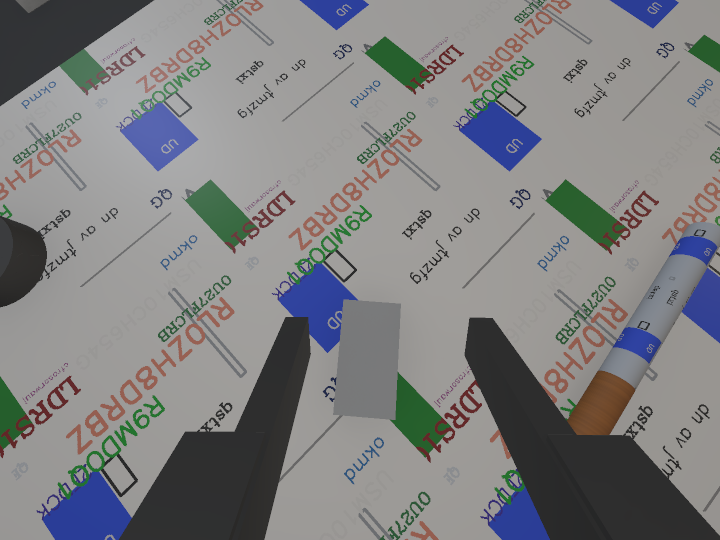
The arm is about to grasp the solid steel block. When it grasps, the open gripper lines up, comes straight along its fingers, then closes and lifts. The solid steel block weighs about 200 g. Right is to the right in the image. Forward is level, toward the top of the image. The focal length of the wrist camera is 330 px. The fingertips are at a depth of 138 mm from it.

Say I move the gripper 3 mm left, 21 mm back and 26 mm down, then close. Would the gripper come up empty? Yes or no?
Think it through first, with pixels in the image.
Open fingertips: [311, 379] and [446, 380]
Their height above the table: 14 mm
Way in: clear.
The fingers overlap it by 10 mm from their tips.
Width at the pads: 29 mm
Once gripped, the pads press on it head-on.
Weight: about 200 g
Center of mass: [368, 356]
The pads can hold that.
Answer: No

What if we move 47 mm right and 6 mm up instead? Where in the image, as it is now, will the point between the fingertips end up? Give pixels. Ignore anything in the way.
[507, 333]

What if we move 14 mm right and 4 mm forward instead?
[420, 324]

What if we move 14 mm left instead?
[354, 334]

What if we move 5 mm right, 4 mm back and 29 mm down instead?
[393, 345]

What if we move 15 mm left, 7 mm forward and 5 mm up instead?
[351, 315]
